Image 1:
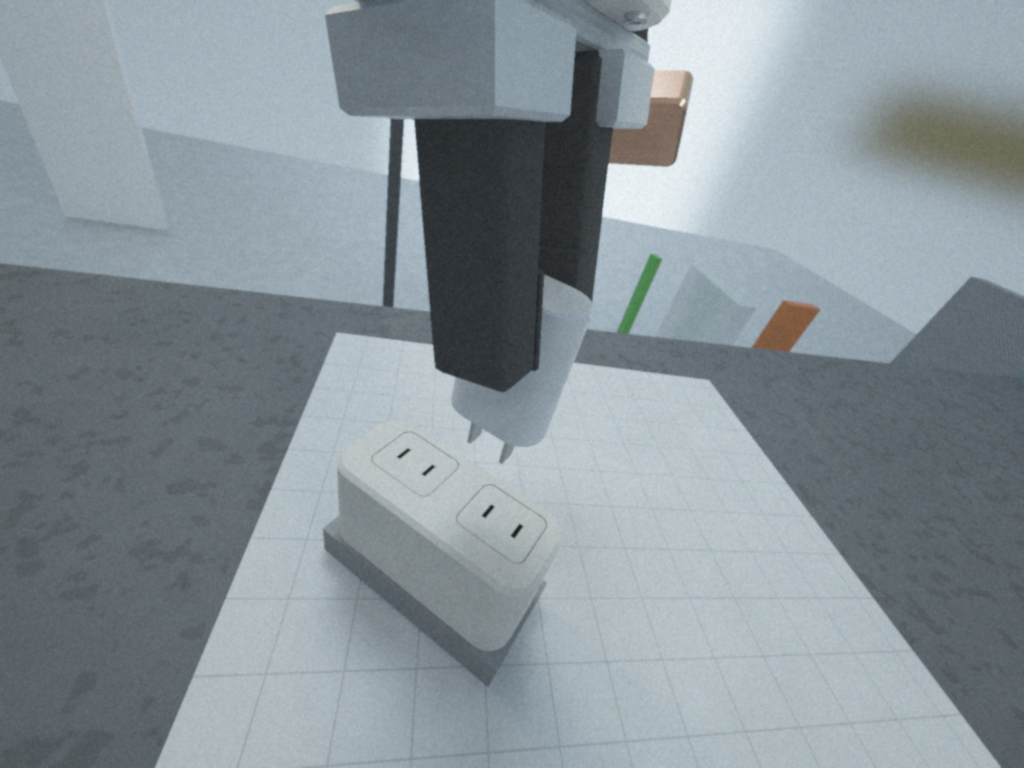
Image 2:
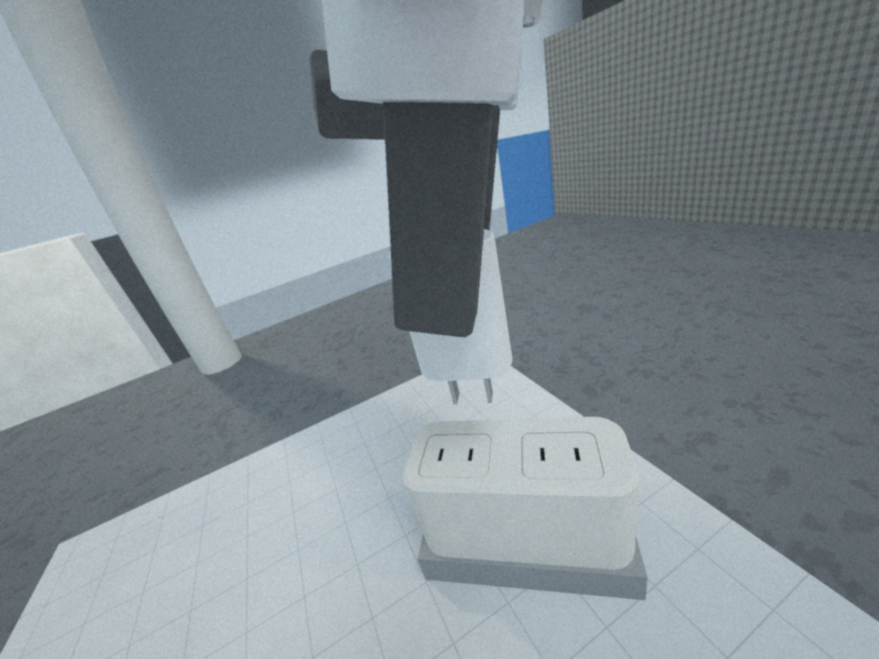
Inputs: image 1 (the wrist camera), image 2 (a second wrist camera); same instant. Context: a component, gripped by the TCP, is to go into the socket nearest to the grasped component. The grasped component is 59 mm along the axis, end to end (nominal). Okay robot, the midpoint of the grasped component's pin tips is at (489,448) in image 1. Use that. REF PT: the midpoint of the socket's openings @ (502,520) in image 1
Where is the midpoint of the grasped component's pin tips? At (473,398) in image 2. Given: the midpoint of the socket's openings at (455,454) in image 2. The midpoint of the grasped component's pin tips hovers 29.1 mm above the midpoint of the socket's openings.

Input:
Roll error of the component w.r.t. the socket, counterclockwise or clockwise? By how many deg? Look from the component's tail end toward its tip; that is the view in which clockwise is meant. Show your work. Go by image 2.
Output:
Across its tip, its midline runs from (454,399) to (492,398)
Matched to the socket, that would run from (454,399) to (492,398)
So it's rolled about 0°
So: 0°
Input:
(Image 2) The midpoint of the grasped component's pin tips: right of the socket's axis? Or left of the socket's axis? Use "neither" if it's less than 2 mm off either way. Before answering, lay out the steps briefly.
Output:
Tip at (473,398), socket at (455,454)
Gap along the axis ≈ 29.1 mm
Pushed straight in, it lands at (485,454)
Its miss has a component of 29.2 px right
Scale that way ≈ 2.44 px/mm
Offset = 29.2 / 2.44 = 12.0 mm
So: right
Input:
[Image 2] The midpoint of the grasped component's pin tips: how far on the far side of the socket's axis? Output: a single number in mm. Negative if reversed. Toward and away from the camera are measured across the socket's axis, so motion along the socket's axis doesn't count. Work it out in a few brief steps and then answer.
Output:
Image 2: tip at (473,398), socket at (455,454)
Image 1: tip at (489,448), socket at (502,520)
Let g be the gap along the axis, d the offset away from image 2's camera, and s the offset to the right in image 2
s ≈ 12.0 mm
In image 2 it looks 16.9 mm out along the axis: 0.69 g + 0.72 d - 0.04 s = 16.9
In image 1 it looks 19.9 mm out along the axis: 0.59 g - 0.81 d - 0.02 s = 19.9
Solving: g = 29.1 mm, d = -3.7 mm
So: -3.7
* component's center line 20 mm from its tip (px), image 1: (501,403)
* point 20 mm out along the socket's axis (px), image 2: (445,418)
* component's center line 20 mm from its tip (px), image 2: (463,353)
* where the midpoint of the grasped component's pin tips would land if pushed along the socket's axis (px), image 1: (474,501)
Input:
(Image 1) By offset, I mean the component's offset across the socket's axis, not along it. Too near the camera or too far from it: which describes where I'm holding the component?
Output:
Too far from it.
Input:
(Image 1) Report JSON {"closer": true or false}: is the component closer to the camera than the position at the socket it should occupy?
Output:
{"closer": false}
